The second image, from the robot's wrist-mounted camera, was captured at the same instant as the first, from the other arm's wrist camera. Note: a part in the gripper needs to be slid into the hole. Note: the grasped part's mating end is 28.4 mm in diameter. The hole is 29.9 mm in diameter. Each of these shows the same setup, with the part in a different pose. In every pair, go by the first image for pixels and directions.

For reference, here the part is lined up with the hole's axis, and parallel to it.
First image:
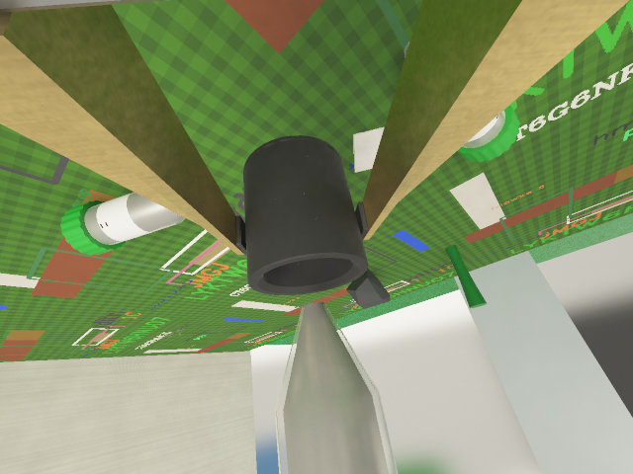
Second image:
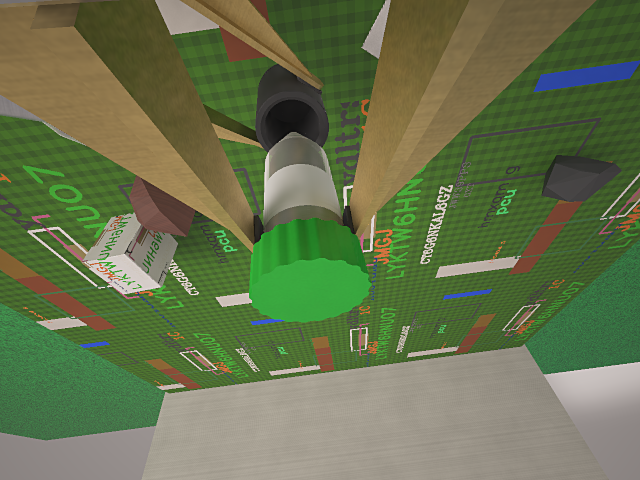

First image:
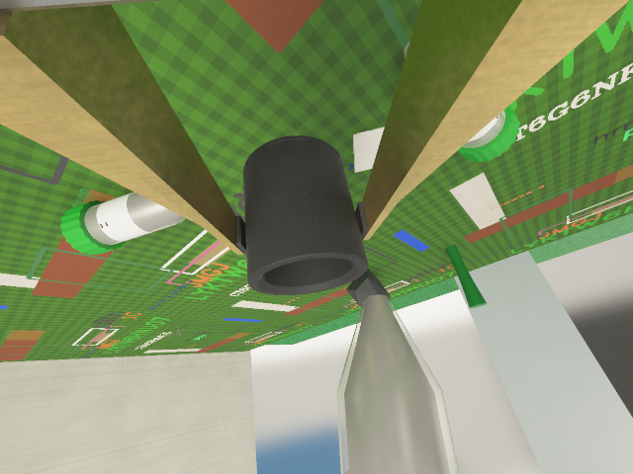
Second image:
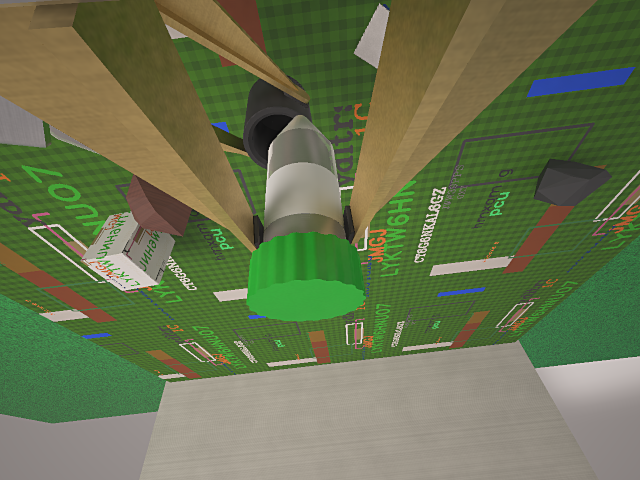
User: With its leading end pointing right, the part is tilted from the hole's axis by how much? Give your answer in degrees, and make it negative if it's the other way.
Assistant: 7
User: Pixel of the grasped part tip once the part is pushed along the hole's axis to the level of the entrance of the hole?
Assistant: [368, 269]

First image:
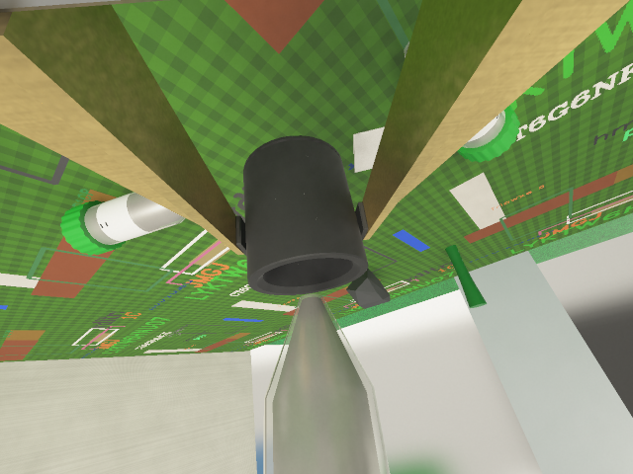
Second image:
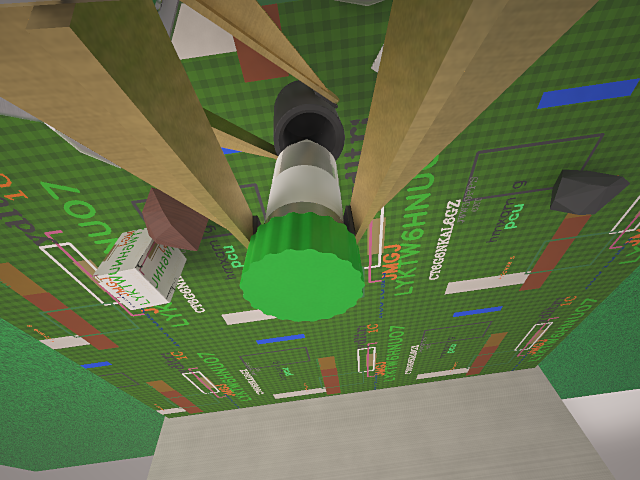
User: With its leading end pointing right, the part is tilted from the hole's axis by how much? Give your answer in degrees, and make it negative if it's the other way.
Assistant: 3
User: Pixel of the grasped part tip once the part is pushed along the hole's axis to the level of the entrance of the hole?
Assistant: [308, 276]

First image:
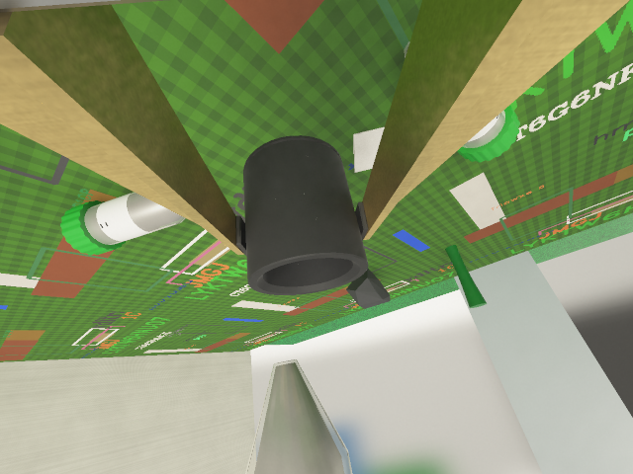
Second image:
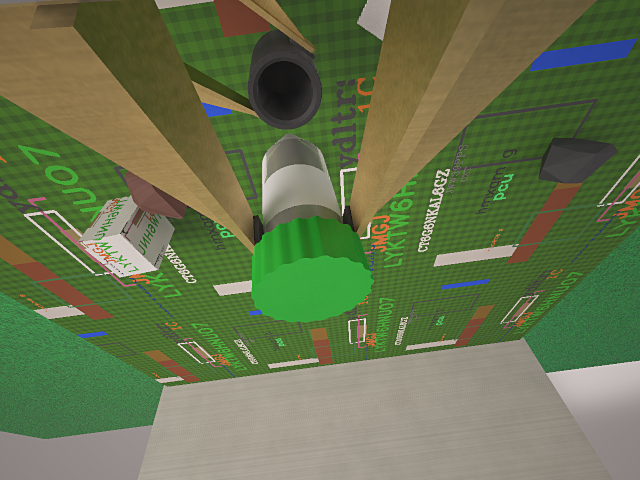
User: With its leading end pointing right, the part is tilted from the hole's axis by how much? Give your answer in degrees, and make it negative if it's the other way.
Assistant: -2
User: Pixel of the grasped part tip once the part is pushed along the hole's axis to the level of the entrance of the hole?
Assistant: [278, 289]
